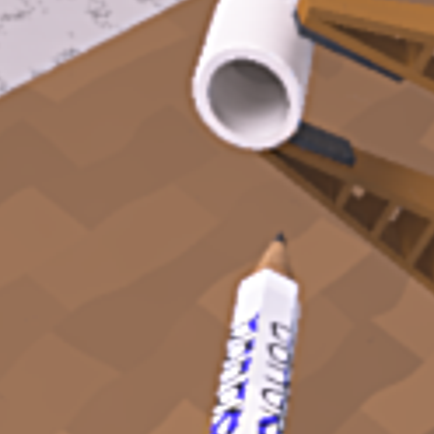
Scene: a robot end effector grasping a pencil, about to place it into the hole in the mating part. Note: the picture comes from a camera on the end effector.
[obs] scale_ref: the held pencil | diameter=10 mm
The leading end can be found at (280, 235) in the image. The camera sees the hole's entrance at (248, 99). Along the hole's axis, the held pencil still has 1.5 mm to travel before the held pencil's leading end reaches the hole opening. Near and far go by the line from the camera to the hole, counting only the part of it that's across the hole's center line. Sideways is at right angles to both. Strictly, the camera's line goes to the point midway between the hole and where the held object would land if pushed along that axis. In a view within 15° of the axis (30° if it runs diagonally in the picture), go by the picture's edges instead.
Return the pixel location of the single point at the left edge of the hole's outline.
(207, 86)

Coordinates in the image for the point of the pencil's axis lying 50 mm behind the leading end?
(253, 399)

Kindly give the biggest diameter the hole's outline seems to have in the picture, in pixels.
88 px

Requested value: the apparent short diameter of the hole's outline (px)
74 px

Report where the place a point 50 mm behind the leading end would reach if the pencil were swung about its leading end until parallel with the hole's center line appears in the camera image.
(248, 418)

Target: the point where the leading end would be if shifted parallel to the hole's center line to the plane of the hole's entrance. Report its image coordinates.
(281, 231)

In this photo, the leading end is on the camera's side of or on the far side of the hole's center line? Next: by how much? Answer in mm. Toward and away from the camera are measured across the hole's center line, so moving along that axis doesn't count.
Far side, 21.5 mm

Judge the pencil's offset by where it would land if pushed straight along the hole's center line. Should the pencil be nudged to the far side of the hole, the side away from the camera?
No

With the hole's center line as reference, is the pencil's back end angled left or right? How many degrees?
Right, 0.1 degrees

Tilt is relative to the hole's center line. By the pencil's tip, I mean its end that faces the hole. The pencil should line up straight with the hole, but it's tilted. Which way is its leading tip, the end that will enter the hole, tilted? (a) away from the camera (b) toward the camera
a

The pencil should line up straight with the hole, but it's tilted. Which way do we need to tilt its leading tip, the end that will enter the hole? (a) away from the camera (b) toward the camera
b
